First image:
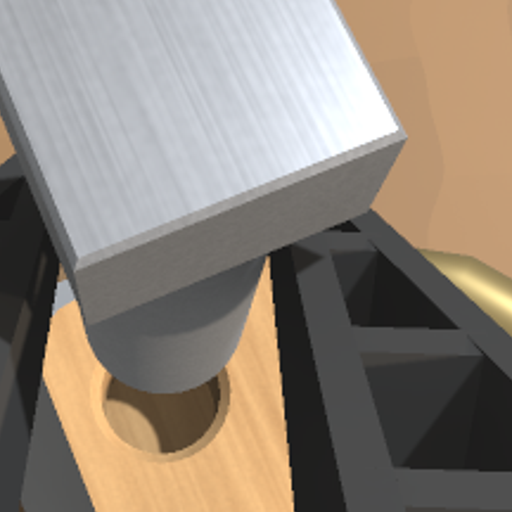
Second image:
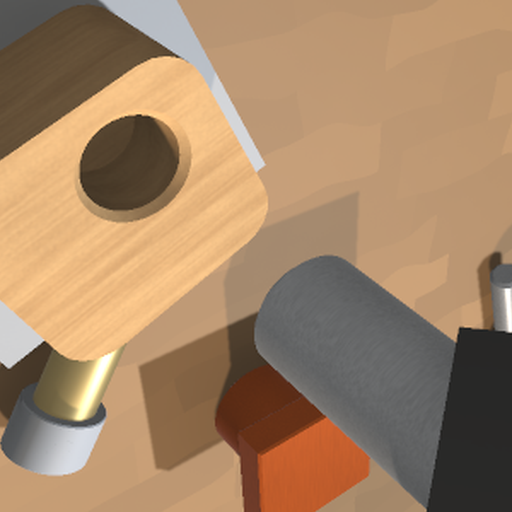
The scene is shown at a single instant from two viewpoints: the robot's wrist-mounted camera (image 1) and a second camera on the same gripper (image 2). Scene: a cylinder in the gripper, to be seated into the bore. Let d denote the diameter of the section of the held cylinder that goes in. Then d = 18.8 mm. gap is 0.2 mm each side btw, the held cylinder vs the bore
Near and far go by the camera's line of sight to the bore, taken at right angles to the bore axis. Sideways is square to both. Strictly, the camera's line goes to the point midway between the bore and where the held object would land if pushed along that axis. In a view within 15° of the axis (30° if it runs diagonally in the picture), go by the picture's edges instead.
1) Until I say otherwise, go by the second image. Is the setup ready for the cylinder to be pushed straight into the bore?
Yes. It's lined up and straight, so guide it straight in.
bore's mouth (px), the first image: (160, 391)
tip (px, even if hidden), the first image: (163, 317)
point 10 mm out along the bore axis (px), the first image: (161, 380)
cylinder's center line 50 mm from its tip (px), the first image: (168, 165)
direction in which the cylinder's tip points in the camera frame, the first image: [-0.01, 0.33, 0.94]
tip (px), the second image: (300, 304)
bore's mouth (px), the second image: (135, 167)
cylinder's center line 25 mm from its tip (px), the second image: (412, 397)
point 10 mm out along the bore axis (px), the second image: (163, 190)
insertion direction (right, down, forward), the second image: [-0.70, -0.47, 0.53]
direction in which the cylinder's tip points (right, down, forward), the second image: [-0.70, -0.47, 0.53]
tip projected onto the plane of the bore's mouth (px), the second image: (136, 167)
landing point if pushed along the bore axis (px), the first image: (160, 390)
